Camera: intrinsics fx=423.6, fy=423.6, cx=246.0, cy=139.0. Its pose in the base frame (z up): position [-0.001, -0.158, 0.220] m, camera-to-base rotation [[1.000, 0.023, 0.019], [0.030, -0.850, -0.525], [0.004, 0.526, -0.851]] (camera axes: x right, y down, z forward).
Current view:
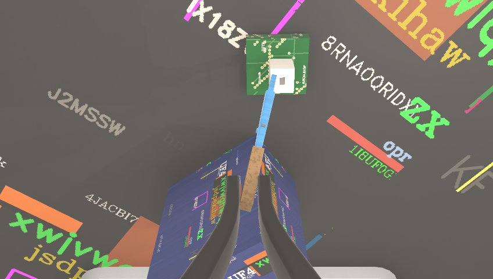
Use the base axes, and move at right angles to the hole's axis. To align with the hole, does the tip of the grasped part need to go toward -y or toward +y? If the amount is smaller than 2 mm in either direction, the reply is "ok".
-y
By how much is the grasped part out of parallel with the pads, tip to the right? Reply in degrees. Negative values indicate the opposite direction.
11.1
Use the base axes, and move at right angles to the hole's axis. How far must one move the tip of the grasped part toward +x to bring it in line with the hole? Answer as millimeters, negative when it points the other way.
4.6
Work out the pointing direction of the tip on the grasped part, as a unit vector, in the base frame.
[0.18, 0.32, -0.93]
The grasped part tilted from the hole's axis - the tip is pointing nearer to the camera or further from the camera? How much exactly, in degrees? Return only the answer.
16.1 degrees nearer
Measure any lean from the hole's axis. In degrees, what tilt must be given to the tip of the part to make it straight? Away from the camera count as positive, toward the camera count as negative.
+16.1°
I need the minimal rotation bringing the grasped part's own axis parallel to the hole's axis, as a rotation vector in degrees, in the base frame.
[-19, 11, 0]
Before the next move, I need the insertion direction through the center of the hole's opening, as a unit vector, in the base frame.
[0.00, 0.00, -1.00]
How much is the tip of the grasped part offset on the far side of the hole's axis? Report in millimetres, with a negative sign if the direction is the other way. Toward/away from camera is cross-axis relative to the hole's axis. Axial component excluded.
-3.5
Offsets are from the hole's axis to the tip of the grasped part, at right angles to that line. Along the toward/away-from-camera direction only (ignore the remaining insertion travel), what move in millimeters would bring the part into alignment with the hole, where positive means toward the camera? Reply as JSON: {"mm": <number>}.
{"mm": -3.5}
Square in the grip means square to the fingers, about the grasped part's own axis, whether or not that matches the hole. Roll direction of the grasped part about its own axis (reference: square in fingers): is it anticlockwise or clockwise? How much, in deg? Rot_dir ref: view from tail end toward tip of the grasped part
Can't tell exactly from this view: probably between 33.0 degrees clockwise and 1.0 degrees anticlockwise. A closer look or another angle would help.
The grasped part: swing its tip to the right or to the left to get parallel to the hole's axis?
Left
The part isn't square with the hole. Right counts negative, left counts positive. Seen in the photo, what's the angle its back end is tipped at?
14.1°
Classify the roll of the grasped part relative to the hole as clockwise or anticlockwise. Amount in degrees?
Hard to tell from this view: probably between 20.0 degrees clockwise and 15.0 degrees anticlockwise. I'd look again from closer, or from another side.
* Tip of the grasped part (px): [273, 77]
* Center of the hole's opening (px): [282, 81]
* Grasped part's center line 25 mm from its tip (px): [265, 112]
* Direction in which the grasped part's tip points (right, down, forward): [0.18, -0.75, 0.63]
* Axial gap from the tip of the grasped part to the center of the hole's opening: 1.3 mm
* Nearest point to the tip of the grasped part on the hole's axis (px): [282, 82]
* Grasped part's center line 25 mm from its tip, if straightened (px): [276, 99]
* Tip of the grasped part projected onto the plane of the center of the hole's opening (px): [273, 76]
